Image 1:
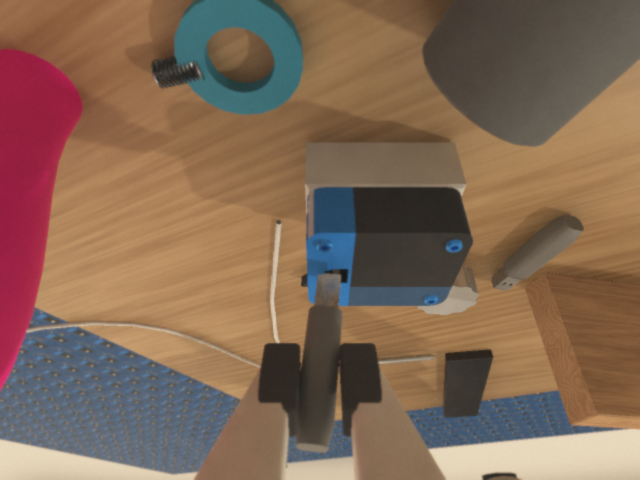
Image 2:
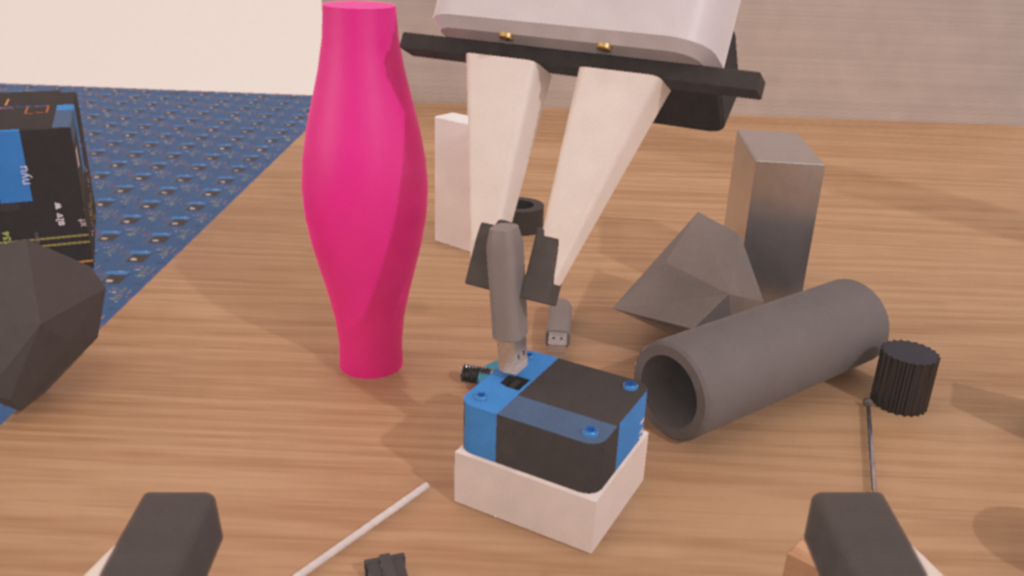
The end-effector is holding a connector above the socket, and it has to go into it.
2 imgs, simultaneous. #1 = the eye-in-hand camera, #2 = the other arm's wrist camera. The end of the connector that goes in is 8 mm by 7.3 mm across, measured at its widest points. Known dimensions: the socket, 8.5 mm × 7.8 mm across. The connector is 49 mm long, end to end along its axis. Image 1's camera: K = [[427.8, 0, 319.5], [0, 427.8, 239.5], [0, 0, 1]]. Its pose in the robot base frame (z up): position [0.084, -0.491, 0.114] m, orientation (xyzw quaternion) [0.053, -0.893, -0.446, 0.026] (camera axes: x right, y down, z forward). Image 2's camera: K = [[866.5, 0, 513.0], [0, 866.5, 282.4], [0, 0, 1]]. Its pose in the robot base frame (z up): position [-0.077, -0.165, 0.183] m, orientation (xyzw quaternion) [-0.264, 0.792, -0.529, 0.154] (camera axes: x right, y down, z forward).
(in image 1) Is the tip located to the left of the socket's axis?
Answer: yes
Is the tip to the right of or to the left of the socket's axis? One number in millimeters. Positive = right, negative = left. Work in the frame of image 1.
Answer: -2.3
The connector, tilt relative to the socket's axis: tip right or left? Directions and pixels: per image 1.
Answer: right
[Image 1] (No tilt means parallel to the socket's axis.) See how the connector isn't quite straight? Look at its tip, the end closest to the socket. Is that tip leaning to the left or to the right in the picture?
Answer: Right
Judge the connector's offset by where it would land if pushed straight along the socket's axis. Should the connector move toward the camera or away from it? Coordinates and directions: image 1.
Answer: away
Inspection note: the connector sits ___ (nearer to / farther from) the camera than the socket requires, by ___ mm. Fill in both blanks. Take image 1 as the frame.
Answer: Nearer to, 2.8 mm
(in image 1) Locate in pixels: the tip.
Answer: [329, 280]
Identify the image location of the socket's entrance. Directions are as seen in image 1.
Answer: [336, 276]
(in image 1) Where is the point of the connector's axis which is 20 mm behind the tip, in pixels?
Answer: [323, 338]
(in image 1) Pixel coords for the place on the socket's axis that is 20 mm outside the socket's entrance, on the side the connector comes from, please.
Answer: [337, 332]
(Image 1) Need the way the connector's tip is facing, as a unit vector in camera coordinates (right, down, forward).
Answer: [0.10, -0.79, 0.60]
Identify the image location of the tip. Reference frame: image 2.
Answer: [512, 368]
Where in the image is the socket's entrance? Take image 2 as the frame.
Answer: [514, 382]
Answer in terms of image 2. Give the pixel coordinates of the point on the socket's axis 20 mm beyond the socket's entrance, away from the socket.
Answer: [516, 328]
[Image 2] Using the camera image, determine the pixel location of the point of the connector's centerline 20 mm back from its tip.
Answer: [509, 313]
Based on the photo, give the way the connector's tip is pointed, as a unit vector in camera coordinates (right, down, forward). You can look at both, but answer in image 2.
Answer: [0.05, 0.94, 0.35]
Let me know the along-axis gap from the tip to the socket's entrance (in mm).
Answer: 3.1
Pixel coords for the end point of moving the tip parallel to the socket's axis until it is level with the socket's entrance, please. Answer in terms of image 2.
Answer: [512, 376]
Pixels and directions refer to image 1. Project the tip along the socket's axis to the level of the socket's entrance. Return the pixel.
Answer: [329, 271]
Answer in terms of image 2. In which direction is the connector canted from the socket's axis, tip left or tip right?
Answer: right
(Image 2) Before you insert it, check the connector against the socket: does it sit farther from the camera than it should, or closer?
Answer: Farther
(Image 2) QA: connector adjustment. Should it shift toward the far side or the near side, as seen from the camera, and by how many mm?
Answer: Near side, 3.5 mm
